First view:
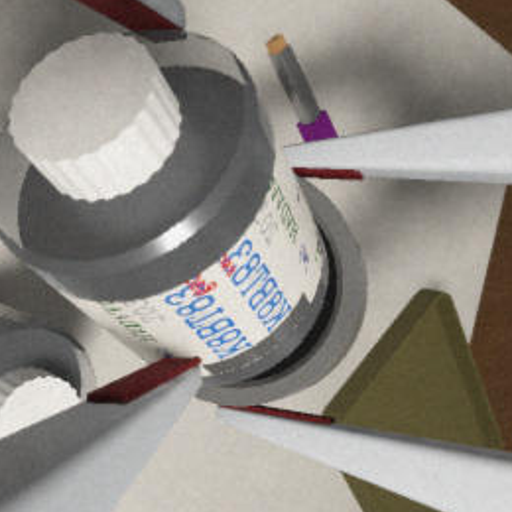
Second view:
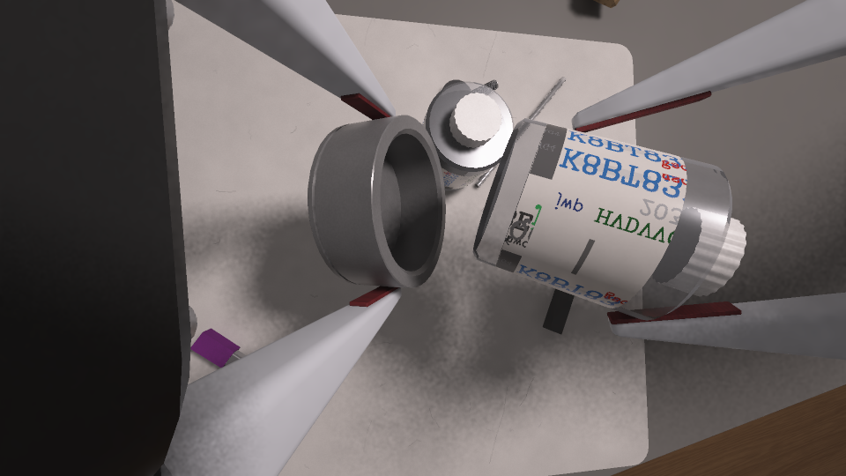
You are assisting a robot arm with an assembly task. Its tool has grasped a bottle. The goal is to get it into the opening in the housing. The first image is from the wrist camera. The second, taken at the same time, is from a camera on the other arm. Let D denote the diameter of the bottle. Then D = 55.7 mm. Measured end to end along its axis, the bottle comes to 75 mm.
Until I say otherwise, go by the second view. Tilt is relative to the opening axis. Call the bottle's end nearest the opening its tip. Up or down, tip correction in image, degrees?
Down 20°

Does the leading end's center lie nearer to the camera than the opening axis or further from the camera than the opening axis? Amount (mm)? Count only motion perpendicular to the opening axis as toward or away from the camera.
Nearer, 6 mm

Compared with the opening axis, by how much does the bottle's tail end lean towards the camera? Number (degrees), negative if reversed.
-7
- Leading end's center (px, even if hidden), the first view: (223, 285)
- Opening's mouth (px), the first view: (237, 282)
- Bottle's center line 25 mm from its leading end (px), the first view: (187, 237)
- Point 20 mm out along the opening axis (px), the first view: (220, 275)
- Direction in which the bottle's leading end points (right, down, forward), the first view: [0.31, 0.44, 0.84]
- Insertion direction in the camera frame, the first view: [0.24, 0.10, 0.97]
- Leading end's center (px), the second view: (495, 190)
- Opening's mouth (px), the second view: (417, 203)
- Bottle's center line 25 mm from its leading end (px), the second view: (560, 210)
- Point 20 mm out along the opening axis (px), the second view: (460, 201)
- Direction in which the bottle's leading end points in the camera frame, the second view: [-0.92, -0.33, 0.23]
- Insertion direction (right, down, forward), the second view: [-0.92, 0.00, 0.40]
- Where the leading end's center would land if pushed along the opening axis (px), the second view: (411, 195)
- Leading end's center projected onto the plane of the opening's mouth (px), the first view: (253, 295)
